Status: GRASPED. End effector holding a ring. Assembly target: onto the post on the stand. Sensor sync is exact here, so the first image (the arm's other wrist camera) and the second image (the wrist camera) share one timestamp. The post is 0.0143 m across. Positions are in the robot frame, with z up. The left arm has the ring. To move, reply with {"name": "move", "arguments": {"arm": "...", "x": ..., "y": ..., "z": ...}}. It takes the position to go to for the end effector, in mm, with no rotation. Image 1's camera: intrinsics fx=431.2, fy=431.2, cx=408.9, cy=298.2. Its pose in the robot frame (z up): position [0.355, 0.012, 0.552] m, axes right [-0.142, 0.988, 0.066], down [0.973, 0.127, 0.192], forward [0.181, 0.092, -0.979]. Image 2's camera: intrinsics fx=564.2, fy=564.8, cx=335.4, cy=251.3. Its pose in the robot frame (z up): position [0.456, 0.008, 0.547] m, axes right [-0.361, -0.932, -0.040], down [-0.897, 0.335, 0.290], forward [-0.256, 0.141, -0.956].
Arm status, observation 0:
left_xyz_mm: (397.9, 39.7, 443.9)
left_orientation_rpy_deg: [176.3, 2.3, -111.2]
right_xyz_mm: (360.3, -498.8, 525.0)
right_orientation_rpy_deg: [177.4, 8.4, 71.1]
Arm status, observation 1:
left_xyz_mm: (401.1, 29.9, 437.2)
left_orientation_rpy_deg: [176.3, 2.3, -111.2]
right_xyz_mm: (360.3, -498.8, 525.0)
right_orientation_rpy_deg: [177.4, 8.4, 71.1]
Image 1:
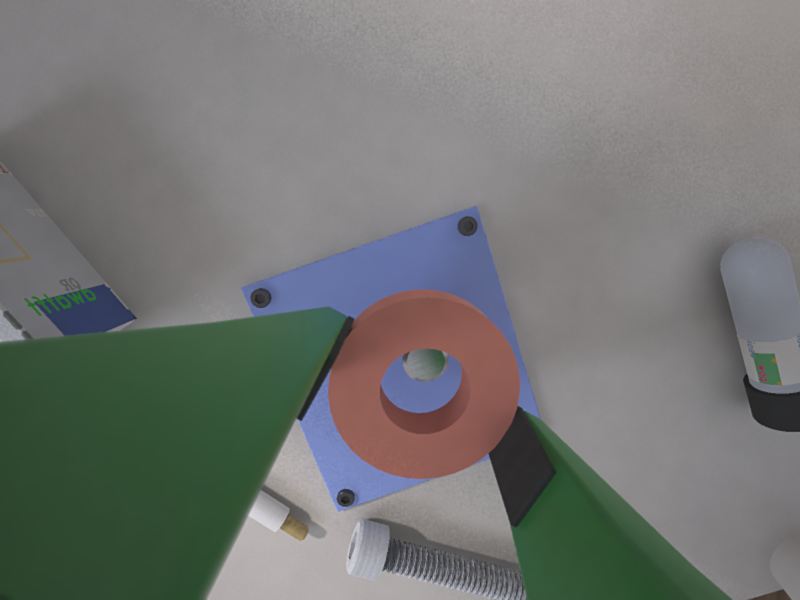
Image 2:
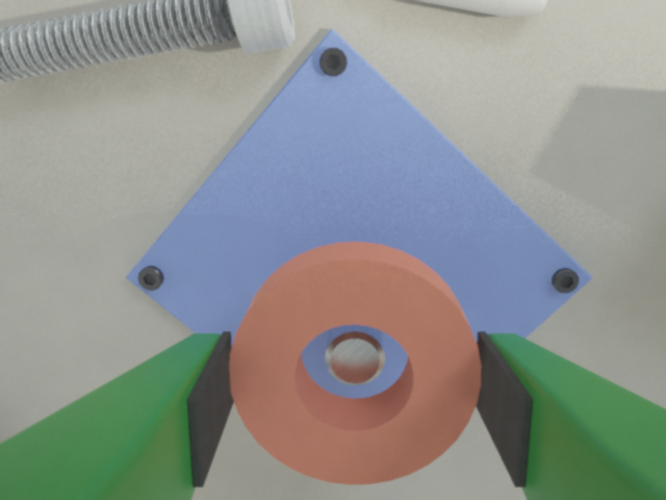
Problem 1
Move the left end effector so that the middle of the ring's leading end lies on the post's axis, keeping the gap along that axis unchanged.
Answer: {"name": "move", "arguments": {"arm": "left", "x": 397.5, "y": 31.1, "z": 437.2}}
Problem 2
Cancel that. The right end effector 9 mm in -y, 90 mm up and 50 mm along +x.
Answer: {"name": "move", "arguments": {"arm": "right", "x": 410.3, "y": -507.8, "z": 615.0}}
